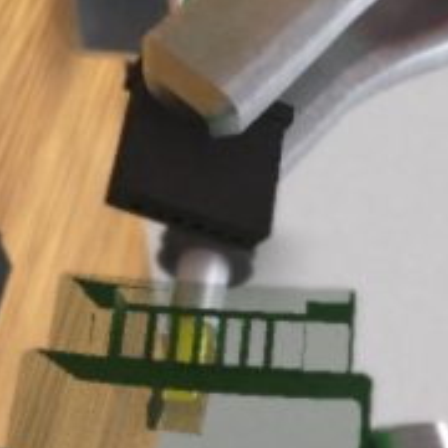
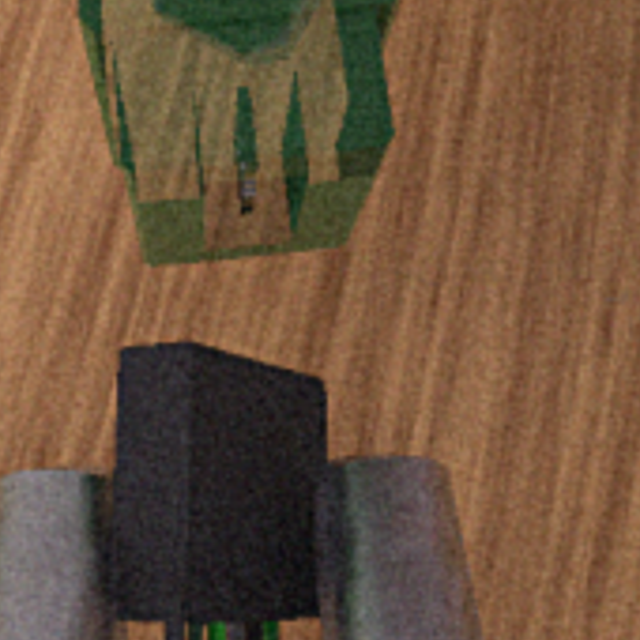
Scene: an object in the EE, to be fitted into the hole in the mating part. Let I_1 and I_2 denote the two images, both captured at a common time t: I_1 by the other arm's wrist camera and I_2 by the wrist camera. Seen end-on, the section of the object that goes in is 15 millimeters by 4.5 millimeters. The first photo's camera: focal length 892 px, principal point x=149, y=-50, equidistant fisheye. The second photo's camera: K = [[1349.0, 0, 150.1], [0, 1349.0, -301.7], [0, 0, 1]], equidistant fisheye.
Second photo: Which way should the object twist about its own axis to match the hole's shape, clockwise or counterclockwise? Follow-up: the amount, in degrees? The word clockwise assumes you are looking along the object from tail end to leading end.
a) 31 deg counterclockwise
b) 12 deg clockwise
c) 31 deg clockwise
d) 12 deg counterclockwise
c
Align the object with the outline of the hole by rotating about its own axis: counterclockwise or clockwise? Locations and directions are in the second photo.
clockwise
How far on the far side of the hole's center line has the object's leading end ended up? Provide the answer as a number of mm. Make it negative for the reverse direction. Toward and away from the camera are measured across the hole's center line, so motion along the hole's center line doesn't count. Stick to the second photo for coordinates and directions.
3.3
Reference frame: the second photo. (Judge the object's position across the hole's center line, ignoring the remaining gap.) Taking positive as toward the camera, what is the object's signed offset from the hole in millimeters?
-3.3 mm
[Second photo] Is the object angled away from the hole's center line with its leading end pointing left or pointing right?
right
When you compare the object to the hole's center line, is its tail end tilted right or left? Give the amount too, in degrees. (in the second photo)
6 deg left
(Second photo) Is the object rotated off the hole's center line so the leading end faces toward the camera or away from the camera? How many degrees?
3 deg away
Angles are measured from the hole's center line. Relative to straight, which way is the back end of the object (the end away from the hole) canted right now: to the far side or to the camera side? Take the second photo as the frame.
Camera side
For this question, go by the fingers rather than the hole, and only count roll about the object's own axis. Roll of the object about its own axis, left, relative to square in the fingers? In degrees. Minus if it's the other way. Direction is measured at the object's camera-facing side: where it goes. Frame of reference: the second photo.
31
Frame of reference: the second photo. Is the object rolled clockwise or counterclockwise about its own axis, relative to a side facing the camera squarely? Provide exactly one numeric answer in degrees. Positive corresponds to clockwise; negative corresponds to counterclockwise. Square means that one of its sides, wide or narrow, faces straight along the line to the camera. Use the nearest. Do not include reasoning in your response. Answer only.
-31
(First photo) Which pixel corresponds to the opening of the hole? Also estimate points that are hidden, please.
x=213, y=301
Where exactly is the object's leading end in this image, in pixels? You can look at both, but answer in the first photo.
x=187, y=223
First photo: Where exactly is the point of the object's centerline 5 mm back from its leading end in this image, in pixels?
x=195, y=176
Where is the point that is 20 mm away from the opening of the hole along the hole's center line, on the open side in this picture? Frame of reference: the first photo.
x=233, y=96
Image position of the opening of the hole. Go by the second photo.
x=252, y=216
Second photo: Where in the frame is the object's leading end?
x=229, y=363
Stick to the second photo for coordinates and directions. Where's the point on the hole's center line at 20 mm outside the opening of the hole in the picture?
x=292, y=571
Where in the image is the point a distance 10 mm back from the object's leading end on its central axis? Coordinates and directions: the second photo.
x=226, y=536
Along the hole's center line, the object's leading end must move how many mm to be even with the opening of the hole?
7.8 mm
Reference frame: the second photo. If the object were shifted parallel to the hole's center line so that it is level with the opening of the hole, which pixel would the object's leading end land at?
x=215, y=233
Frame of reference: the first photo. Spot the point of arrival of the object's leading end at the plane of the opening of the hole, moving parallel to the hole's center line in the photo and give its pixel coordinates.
x=177, y=304
